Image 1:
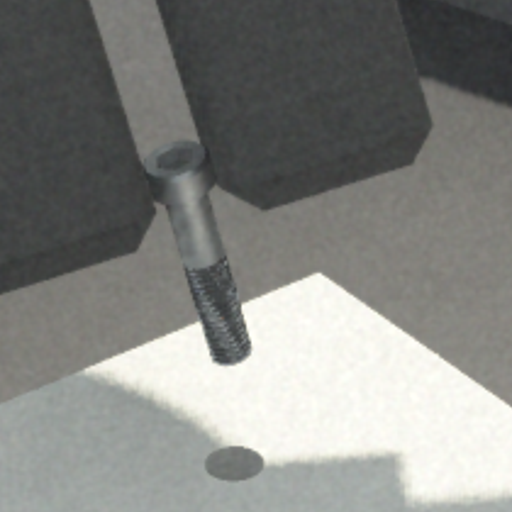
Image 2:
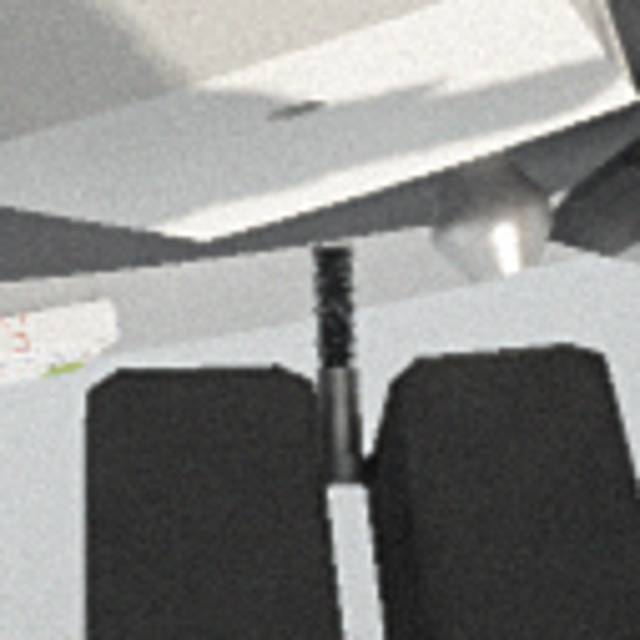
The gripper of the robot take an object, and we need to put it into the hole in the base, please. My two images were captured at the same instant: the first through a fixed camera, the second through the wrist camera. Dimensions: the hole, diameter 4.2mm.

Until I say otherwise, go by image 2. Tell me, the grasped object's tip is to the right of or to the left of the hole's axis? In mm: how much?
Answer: Left, 0.1 mm
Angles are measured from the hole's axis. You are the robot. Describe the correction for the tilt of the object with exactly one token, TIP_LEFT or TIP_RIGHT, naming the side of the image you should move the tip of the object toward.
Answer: TIP_LEFT
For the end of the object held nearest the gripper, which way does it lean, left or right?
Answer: left
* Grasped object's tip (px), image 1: [231, 353]
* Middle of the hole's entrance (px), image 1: [234, 463]
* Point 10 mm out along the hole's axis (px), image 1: [229, 343]
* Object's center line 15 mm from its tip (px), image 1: [179, 173]
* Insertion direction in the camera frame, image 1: [0.01, 0.82, 0.57]
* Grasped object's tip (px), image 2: [331, 245]
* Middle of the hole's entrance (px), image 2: [296, 109]
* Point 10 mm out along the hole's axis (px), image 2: [334, 251]
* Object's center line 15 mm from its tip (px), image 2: [340, 469]
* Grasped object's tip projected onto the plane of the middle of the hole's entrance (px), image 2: [296, 111]
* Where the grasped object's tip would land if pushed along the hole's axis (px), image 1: [236, 468]
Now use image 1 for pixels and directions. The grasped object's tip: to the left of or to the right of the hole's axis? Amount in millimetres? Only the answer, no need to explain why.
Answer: Right, 0.1 mm
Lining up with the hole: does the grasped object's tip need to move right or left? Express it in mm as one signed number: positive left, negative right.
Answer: 0.1
